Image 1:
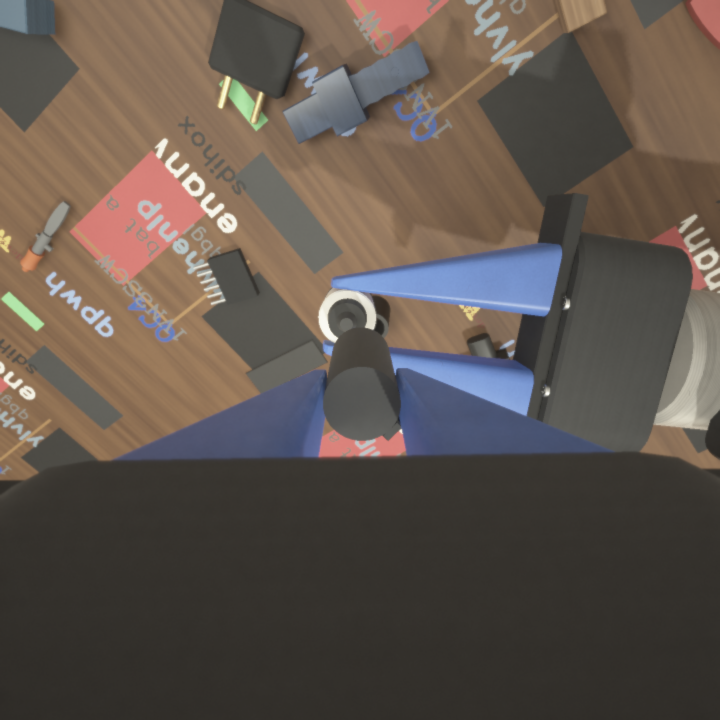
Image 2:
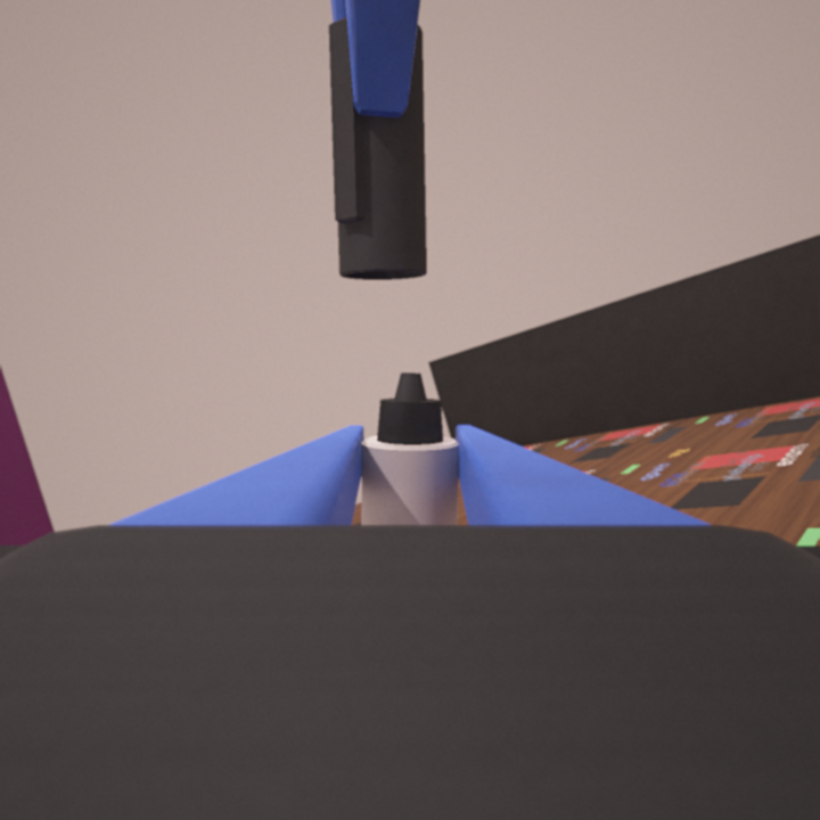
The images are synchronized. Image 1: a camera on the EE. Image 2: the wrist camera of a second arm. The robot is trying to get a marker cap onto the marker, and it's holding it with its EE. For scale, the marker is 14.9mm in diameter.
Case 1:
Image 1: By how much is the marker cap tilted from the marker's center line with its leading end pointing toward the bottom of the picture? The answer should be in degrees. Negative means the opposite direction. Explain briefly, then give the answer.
Leading end at (360, 355)
30 mm back along its center line: (361, 383)
If it were straight, that would be at (361, 379)
The difference has a component of 3.4 px toward the bottom of the picture
At about 3.68 px/mm, that's 3.4 / 3.68 = 0.9 mm
Its tail end leans asin(0.9 / 30) = 2° that way, so its leading end points toward the top of the picture
Answer: -2

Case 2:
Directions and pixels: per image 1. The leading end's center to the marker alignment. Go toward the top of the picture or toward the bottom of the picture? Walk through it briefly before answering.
Leading end at (360, 355), marker at (346, 324)
Gap along the axis ≈ 20.3 mm
Pushed straight on, it lands at (360, 343)
Its miss has a component of 18.8 px toward the bottom of the picture
Scale that way ≈ 2.83 px/mm
Offset = 18.8 / 2.83 = 6.6 mm
Answer: up
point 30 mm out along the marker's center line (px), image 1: (344, 340)
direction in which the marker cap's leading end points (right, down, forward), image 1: [0.00, -0.25, 0.97]
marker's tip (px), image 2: (410, 372)
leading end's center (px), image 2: (383, 275)
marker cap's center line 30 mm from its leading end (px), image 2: (379, 125)
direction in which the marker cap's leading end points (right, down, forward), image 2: [0.02, 0.99, 0.10]
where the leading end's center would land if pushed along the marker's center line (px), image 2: (382, 373)
